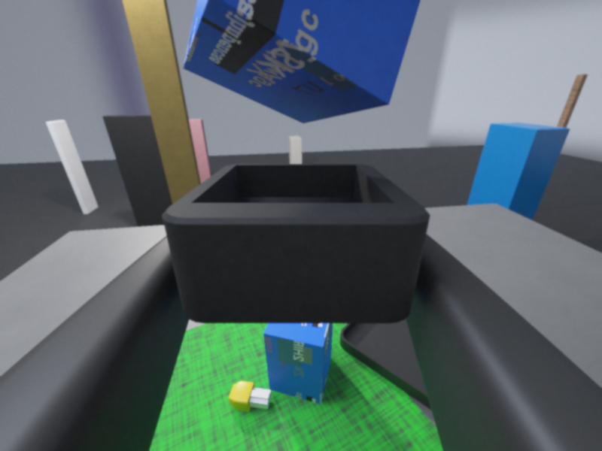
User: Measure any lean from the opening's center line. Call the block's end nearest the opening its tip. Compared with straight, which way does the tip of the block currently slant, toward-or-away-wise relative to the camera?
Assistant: Toward the camera
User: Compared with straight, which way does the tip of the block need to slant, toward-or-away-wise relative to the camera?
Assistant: Away from the camera
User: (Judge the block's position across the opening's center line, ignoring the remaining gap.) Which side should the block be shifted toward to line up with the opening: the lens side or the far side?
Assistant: the lens side
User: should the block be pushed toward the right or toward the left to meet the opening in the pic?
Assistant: toward the right
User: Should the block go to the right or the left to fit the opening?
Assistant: It should go to the right.
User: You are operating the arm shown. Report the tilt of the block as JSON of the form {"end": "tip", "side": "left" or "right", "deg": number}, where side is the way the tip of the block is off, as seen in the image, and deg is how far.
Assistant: {"end": "tip", "side": "left", "deg": 16.5}
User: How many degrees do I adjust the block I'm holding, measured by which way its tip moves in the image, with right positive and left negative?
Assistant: 16.5°
